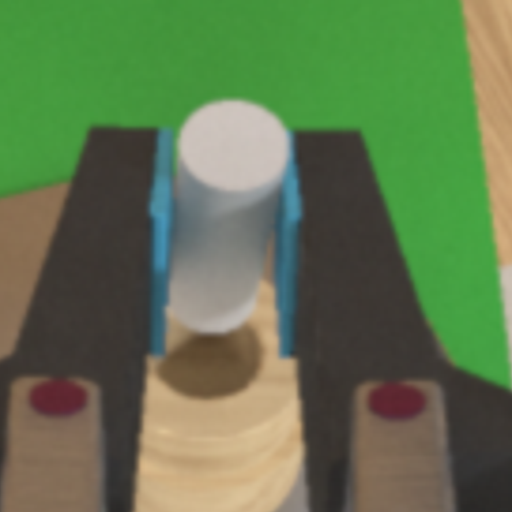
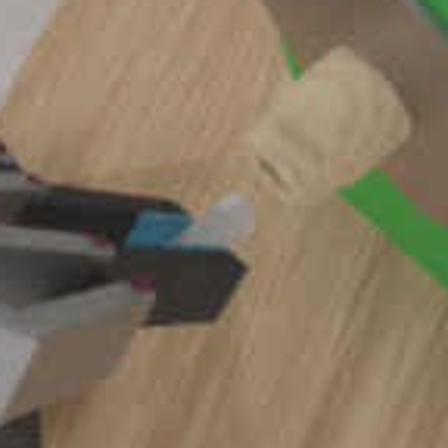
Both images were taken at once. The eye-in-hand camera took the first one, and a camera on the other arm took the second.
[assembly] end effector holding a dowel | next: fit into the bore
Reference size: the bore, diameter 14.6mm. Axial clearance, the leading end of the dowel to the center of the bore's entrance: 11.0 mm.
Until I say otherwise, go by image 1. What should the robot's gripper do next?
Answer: Swing the dowel's tail end 3° farther from the camera, pivoting on its tip. Move the dowel 2.9 mm closer to the camera. Then slide it straight in.
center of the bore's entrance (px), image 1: [206, 349]
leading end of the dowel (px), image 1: [211, 293]
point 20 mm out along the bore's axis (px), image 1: [212, 279]
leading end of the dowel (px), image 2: [244, 209]
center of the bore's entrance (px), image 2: [273, 177]
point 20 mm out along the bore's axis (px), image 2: [217, 226]
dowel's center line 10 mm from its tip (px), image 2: [216, 232]
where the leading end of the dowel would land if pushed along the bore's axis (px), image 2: [275, 182]
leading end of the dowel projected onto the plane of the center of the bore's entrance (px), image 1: [207, 331]
